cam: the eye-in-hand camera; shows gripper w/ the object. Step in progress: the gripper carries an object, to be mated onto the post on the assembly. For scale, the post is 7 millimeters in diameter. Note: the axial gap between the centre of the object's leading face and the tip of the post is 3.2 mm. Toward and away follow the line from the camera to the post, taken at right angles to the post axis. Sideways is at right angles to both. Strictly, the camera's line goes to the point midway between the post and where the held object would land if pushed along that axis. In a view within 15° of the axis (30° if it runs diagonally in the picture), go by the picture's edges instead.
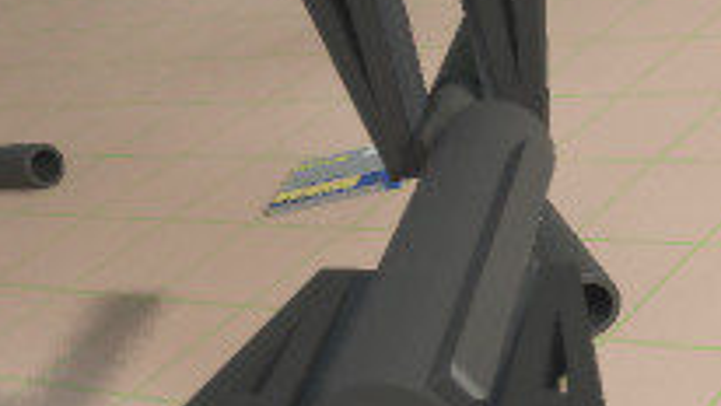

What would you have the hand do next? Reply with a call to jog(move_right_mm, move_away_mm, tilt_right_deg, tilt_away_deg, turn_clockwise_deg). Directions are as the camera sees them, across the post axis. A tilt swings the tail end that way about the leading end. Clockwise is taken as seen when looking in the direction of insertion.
jog(-4.9, 4.0, 1, 2, 0)
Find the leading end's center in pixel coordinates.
(497, 154)
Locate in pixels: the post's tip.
(444, 157)
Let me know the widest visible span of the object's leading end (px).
119
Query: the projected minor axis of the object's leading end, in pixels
107
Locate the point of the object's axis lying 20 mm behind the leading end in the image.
(466, 236)
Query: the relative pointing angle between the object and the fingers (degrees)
2.8
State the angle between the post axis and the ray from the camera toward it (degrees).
26.4
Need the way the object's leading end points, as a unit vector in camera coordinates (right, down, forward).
[0.01, -0.46, 0.89]
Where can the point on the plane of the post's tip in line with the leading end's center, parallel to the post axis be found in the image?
(501, 141)
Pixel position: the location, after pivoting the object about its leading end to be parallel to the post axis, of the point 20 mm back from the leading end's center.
(467, 245)
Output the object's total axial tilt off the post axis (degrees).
2.7
